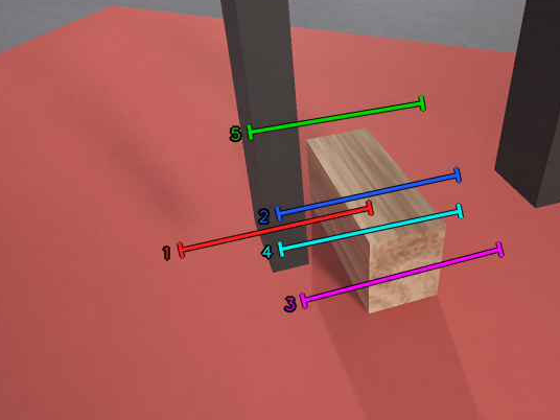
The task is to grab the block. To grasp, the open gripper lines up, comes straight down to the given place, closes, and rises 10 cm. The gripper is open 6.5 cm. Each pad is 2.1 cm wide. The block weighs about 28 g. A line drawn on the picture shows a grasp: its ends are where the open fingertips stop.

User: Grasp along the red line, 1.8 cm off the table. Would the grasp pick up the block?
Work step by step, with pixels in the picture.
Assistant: Open fingertips: (180, 250) and (369, 208)
Way in: a finger hits the block at (406, 192).
Answer: No.
